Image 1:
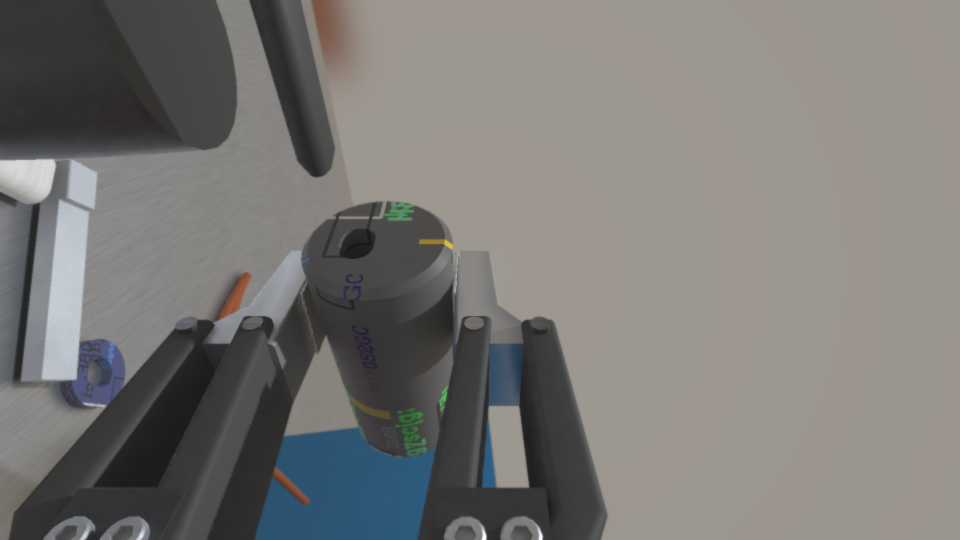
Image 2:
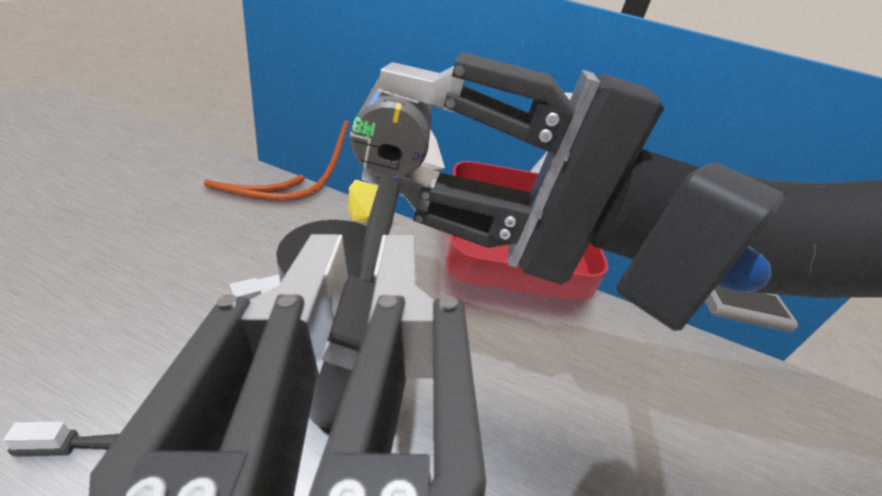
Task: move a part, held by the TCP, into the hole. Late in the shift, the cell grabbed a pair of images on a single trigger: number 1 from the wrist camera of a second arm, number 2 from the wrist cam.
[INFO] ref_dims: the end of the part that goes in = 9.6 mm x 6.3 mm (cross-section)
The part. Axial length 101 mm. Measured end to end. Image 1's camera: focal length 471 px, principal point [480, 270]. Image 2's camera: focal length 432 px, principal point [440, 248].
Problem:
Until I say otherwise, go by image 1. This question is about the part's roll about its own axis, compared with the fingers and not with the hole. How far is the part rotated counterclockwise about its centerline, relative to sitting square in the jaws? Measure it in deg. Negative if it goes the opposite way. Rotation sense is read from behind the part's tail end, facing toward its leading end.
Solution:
-27
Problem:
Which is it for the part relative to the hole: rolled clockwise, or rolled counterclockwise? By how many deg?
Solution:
clockwise, 12°
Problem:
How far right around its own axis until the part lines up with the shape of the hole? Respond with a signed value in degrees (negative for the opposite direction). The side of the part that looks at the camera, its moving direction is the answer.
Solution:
+12
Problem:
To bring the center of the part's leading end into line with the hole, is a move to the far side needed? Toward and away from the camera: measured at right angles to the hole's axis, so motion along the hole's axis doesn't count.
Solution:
yes
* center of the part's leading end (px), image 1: [320, 170]
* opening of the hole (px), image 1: [357, 243]
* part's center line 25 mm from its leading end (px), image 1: [288, 48]
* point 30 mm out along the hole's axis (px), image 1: [331, 134]
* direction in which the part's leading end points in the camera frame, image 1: [0.00, 0.73, 0.68]
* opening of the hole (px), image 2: [389, 153]
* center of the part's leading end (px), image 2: [390, 180]
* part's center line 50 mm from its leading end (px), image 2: [375, 240]
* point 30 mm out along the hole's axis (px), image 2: [382, 179]
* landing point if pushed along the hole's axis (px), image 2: [395, 160]
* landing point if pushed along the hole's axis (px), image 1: [342, 252]
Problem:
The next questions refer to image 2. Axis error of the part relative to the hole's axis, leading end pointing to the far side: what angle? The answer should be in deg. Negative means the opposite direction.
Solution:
0
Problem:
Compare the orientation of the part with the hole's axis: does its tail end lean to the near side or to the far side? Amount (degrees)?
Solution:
0°
